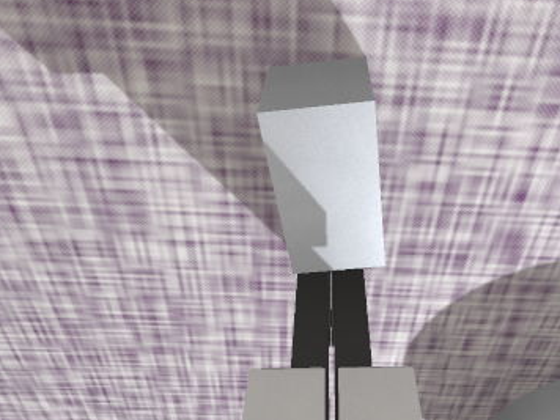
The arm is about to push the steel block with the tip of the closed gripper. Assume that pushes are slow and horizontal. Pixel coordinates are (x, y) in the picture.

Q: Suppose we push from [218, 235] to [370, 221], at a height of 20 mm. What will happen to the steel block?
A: It slides, and turns counterclockwise by about 55° (seen from above).
